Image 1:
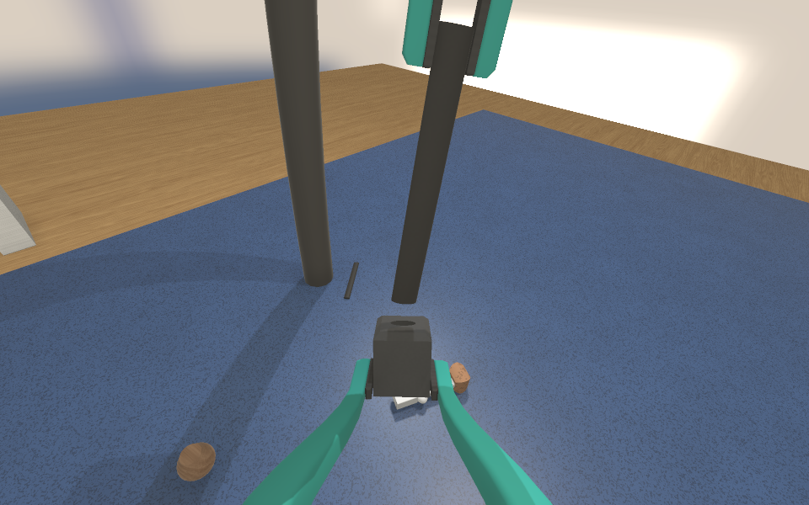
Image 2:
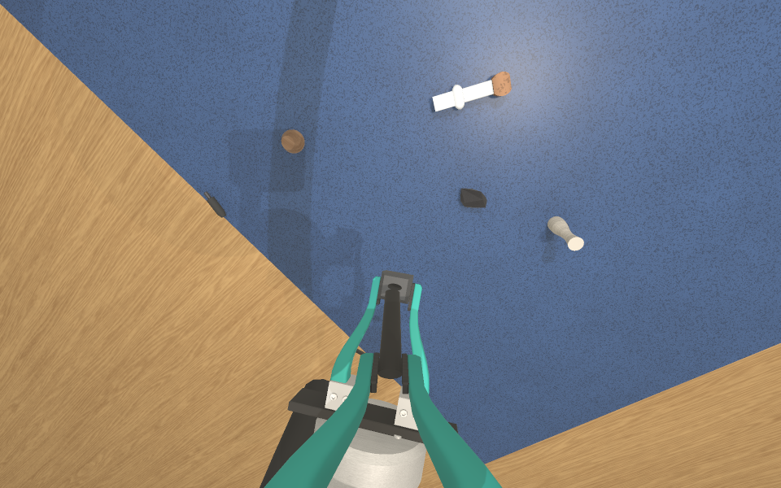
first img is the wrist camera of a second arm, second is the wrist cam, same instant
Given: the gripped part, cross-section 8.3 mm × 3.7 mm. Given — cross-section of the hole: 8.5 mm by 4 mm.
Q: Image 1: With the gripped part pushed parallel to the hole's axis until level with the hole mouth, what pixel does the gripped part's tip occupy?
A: (403, 326)

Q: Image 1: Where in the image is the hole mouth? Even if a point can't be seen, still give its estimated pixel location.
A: (403, 323)

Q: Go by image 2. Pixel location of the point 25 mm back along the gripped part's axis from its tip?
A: (391, 311)

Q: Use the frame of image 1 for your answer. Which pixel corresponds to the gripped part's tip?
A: (403, 300)

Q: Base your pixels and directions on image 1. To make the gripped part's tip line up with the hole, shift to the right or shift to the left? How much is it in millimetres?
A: 0 mm

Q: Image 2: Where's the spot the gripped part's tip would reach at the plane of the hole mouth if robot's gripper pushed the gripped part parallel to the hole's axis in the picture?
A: (394, 291)

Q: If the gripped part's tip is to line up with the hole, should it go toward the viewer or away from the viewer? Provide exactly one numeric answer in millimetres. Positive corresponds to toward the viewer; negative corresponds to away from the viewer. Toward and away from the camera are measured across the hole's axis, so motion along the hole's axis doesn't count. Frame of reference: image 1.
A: -2

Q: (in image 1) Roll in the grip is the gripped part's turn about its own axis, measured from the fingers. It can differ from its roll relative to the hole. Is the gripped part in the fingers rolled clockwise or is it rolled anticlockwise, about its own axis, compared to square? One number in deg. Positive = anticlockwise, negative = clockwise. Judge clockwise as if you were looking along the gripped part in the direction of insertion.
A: 0

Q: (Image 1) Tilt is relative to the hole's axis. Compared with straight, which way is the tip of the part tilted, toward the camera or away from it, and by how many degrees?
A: Away from the camera, 15°

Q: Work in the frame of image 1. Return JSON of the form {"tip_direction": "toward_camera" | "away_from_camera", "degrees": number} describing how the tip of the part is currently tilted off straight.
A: {"tip_direction": "away_from_camera", "degrees": 15}

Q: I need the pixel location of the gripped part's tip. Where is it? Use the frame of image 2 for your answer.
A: (392, 292)

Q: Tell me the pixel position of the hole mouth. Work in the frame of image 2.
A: (394, 287)

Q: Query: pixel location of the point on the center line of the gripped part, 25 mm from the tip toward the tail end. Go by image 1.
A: (417, 231)

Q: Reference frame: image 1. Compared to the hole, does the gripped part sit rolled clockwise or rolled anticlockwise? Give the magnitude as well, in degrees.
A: 7 deg anticlockwise

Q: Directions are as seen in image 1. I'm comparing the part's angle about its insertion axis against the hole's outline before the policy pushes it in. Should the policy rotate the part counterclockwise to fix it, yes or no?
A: No.

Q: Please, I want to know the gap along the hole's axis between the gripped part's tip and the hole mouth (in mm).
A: 9

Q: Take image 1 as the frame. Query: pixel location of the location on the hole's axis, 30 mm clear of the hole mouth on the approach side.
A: (404, 235)

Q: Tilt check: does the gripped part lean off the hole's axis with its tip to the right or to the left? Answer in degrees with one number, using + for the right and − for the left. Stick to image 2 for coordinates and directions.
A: -5
